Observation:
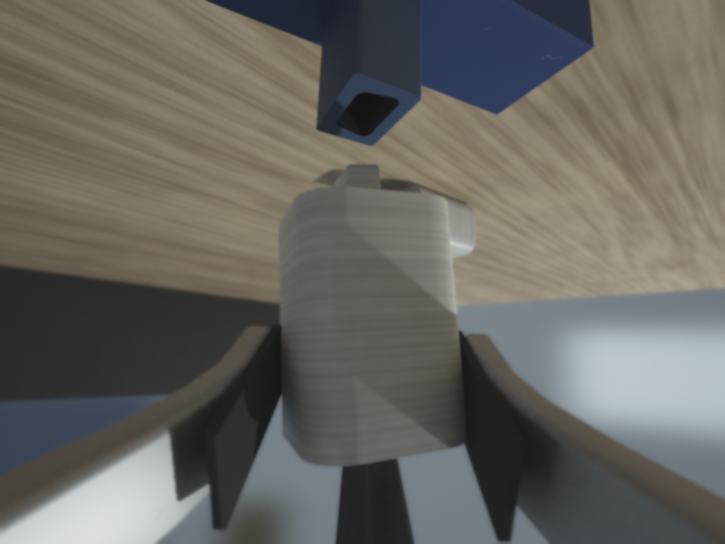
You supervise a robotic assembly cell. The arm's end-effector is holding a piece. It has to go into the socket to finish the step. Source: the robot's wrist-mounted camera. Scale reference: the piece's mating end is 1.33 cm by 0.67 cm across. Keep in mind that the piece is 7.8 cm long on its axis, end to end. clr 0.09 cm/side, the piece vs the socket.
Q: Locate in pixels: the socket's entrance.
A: [365, 114]

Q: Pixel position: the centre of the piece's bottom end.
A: [354, 175]

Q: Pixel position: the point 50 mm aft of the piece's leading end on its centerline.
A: [367, 410]

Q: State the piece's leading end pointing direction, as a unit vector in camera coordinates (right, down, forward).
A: [-0.05, -0.99, 0.16]

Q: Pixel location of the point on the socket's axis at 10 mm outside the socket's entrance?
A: [363, 160]

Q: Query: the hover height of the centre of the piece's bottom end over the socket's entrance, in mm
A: 8.6 mm

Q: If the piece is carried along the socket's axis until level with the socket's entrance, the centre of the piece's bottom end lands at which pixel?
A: [356, 140]

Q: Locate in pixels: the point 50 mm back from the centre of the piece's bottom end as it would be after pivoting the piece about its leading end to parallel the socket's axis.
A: [343, 412]

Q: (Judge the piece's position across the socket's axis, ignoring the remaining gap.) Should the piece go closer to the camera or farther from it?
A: Closer

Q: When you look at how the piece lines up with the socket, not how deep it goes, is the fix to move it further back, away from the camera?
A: No

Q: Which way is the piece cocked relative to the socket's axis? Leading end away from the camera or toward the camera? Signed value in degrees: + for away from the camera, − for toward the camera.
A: -2.5

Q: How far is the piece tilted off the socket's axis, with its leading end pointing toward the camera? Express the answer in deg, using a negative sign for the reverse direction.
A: 2.5

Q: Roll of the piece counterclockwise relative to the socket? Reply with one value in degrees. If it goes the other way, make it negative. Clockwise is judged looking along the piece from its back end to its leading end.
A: 5.6

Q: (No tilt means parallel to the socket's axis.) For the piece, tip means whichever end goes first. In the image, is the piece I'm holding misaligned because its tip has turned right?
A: No

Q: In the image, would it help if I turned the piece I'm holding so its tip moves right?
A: Yes

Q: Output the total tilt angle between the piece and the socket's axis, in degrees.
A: 5.9°
